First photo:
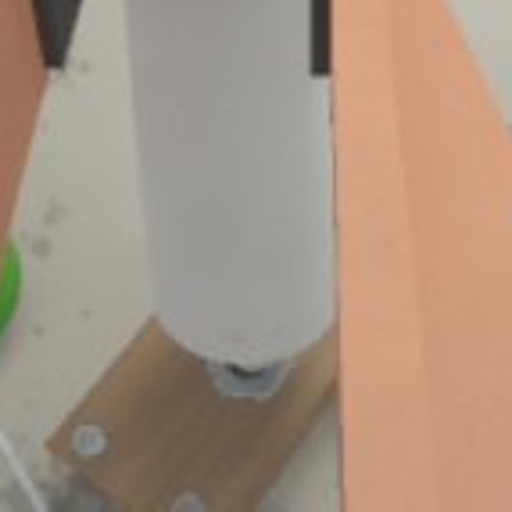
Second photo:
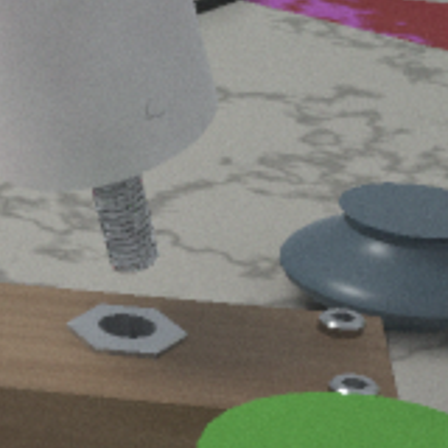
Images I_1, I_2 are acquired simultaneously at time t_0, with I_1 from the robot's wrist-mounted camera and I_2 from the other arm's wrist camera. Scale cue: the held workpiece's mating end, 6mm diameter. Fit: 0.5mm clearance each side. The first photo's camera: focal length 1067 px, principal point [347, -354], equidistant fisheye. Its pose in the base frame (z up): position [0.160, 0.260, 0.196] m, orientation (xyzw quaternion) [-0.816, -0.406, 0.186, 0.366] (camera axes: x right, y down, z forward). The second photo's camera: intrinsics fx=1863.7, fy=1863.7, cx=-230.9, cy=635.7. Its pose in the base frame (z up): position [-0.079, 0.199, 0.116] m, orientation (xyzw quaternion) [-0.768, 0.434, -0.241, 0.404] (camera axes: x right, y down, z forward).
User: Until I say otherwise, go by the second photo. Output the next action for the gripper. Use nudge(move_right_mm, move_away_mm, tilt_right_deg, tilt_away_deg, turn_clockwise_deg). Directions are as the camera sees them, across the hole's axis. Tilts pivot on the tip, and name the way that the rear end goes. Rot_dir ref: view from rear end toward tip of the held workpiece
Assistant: nudge(0.1, -1.9, 18, 12, 0)
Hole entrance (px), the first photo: [247, 358]
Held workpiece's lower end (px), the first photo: [253, 356]
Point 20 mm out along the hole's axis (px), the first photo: [234, 333]
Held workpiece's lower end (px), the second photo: [135, 260]
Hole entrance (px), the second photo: [127, 325]
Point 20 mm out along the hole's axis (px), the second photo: [149, 166]
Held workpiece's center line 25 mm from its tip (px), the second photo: [89, 74]
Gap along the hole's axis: 7.7 mm
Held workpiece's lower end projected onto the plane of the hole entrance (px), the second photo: [127, 319]
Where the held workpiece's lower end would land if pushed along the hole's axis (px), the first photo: [257, 364]

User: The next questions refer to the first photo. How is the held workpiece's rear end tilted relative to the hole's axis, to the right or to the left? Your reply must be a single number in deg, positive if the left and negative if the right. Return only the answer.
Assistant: -0.8
